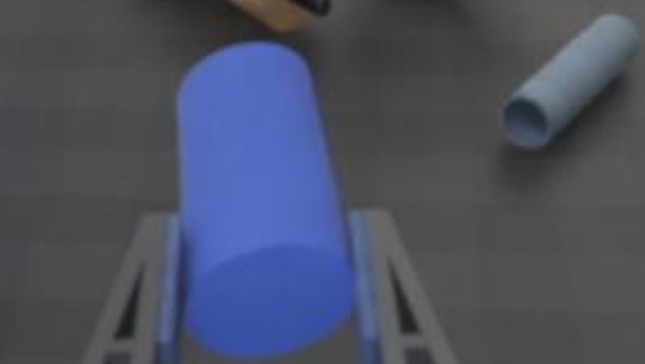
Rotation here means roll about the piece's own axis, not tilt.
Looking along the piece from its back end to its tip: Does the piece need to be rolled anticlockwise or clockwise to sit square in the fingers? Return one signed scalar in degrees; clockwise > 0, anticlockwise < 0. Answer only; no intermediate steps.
16.3
